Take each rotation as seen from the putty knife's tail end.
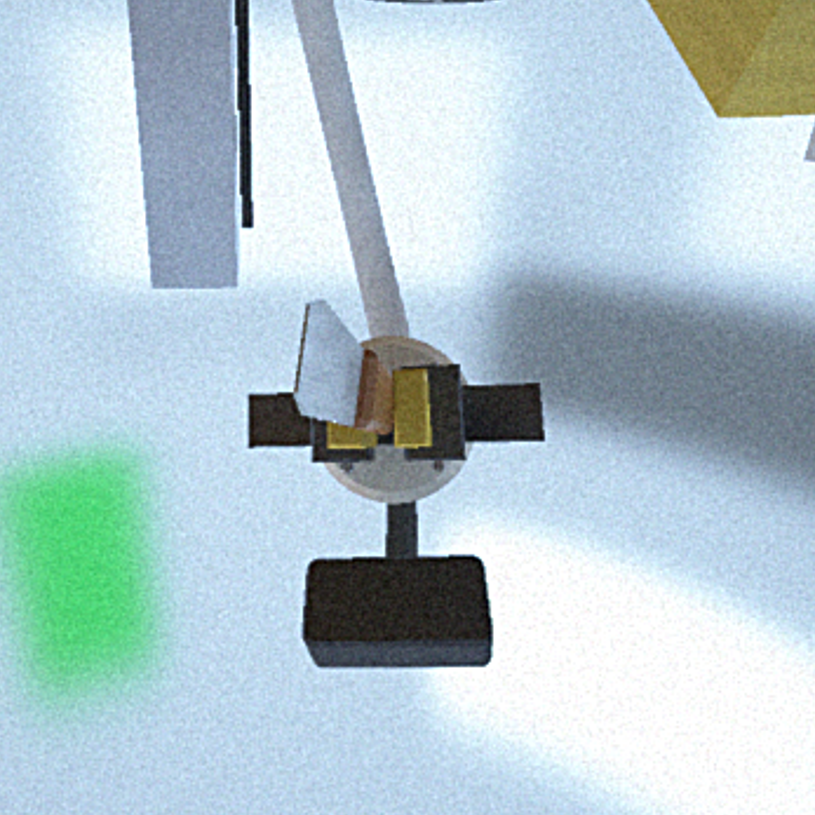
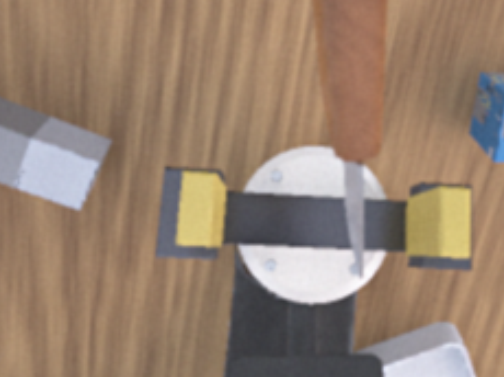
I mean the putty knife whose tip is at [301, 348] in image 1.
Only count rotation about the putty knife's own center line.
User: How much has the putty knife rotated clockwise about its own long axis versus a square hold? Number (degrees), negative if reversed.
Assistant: -9
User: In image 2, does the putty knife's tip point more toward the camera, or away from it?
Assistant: Away
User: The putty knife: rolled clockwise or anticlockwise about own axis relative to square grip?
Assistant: Anticlockwise
